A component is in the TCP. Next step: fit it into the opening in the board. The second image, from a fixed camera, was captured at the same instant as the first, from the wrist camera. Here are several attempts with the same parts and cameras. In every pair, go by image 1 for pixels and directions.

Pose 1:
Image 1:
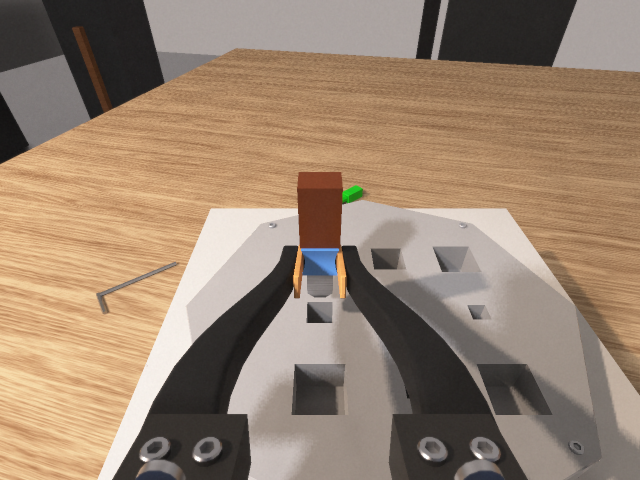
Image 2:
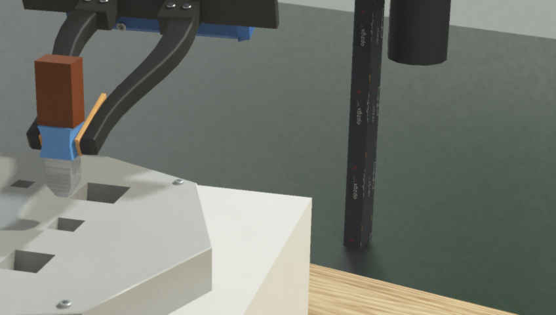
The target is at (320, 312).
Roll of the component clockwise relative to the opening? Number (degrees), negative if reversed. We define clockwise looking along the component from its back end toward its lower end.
0

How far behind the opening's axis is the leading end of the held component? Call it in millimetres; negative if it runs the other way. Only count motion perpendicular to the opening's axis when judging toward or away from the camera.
0.0

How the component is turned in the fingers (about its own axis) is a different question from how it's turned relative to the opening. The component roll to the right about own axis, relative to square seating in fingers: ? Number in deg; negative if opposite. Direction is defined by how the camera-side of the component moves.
0

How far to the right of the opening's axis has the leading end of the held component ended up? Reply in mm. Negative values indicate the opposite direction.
0.0

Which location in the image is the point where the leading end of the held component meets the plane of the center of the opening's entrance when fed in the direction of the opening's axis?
(320, 312)

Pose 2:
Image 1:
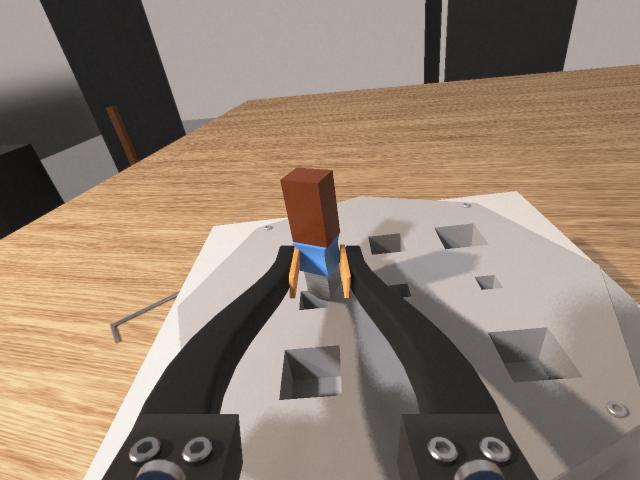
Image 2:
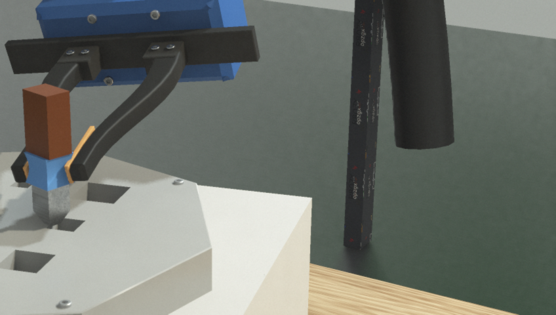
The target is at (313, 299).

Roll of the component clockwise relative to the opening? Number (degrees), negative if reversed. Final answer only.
27

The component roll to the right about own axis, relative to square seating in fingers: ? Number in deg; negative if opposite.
-28

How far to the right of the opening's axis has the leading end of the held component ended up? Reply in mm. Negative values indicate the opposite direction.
6.0

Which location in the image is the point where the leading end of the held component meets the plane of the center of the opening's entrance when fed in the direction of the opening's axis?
(326, 296)

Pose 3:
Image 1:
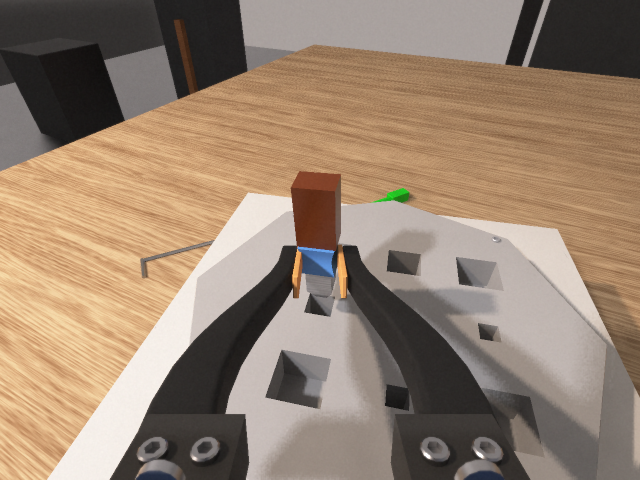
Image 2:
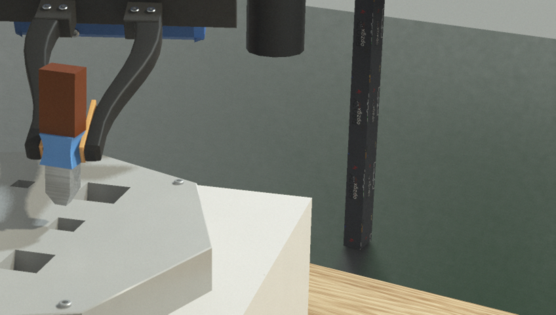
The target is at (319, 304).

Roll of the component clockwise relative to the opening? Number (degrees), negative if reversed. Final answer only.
0

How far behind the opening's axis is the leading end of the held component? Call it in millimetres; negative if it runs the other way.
-1.1

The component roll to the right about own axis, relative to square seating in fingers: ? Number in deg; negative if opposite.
-13

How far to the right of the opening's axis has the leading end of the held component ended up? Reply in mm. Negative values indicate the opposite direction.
1.1

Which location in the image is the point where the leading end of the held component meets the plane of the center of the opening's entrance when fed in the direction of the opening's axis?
(322, 306)

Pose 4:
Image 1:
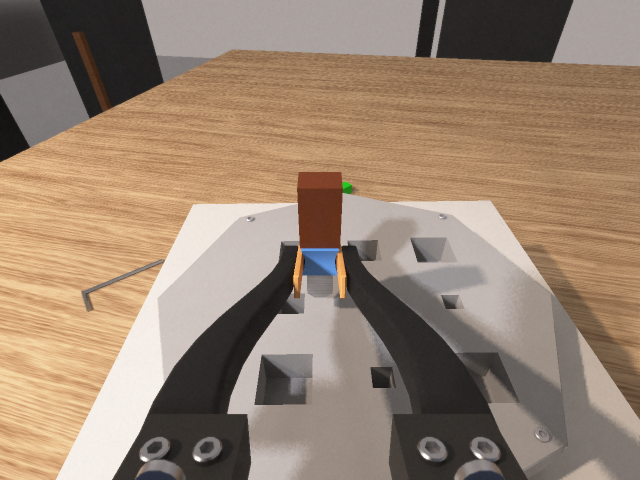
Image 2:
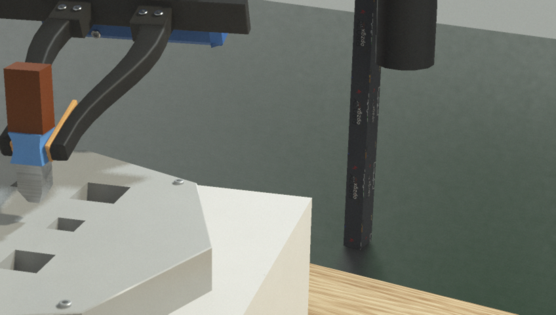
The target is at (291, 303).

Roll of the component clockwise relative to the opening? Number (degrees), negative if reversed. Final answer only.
0

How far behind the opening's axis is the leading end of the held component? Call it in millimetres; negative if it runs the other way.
-2.7

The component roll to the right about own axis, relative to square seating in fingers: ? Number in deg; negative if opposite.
0

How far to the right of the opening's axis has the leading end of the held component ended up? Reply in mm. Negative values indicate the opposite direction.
13.9

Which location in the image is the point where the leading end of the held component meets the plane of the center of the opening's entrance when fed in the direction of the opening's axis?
(320, 305)

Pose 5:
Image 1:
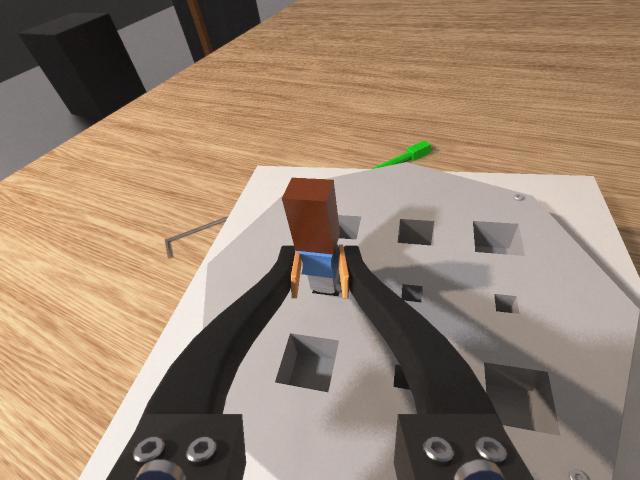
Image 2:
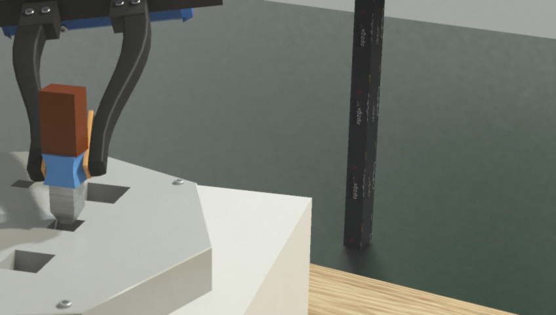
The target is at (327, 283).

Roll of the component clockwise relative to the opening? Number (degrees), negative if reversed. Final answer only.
1

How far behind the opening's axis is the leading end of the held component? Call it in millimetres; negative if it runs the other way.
-2.8

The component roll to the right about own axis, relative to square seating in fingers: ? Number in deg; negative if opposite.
-14

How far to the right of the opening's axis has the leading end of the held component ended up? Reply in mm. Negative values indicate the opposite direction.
-0.9

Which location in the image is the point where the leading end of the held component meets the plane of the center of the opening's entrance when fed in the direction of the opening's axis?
(326, 288)
